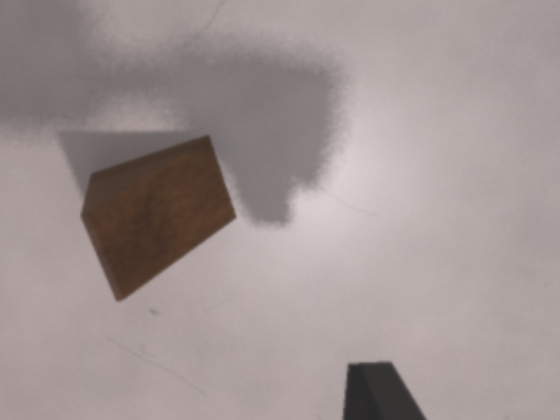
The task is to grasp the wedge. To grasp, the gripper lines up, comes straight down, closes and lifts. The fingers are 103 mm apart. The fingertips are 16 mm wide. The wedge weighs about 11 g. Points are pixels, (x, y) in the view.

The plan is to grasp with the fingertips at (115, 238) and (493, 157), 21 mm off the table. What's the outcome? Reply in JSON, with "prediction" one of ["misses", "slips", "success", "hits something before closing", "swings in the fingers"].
{"prediction": "hits something before closing"}
